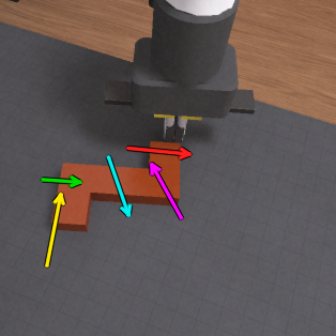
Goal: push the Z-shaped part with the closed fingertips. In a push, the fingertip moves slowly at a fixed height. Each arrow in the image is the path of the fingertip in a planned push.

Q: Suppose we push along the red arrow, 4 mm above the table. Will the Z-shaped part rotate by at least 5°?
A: Yes
